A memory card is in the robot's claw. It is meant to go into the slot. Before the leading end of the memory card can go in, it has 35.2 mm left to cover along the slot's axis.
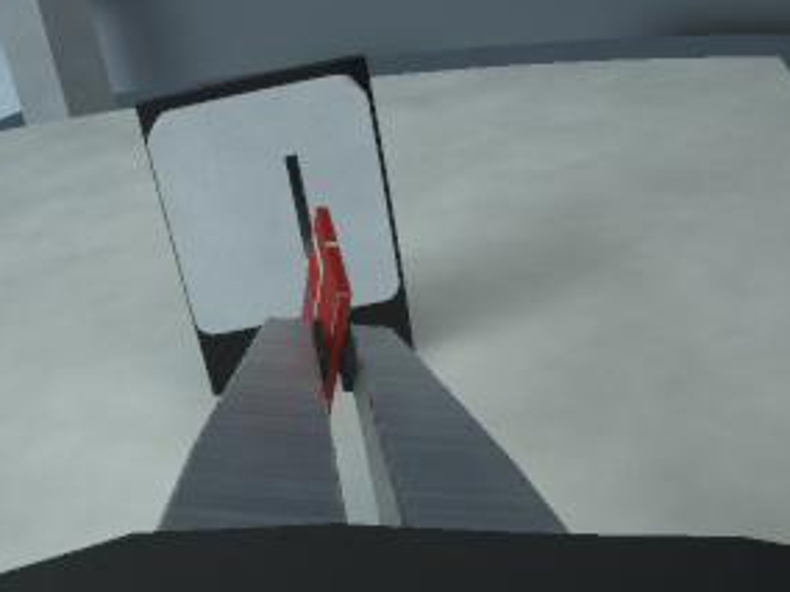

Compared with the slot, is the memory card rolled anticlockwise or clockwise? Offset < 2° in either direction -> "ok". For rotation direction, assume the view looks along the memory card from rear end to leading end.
clockwise
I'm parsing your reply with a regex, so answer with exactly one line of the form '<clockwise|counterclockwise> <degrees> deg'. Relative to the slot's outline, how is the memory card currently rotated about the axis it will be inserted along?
clockwise 17 deg
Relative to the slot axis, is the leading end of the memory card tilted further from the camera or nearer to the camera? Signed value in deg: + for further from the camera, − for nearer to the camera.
-6
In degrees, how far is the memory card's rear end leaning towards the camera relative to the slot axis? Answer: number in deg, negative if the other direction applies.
-6
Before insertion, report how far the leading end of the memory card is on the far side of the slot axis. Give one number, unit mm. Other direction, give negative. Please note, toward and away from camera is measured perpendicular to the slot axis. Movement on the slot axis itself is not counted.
+0.3
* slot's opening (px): [301, 207]
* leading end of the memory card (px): [313, 265]
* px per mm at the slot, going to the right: 4.5
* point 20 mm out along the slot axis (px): [307, 237]
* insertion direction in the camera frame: [0.00, -0.45, 0.89]
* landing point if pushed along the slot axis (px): [301, 208]
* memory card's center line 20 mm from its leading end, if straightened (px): [322, 310]
